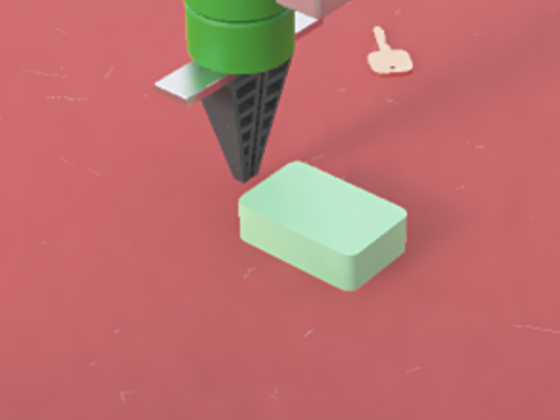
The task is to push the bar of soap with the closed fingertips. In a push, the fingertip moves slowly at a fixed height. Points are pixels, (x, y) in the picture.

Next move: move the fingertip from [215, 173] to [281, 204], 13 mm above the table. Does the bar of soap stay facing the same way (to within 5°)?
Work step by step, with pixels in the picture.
In the picture, it goes mostly right.
The center of mass is at [322, 224].
The push's line passes through the center of mass.
Pushing right, through the center of mass, slides it with almost no turn.
Answer: Yes
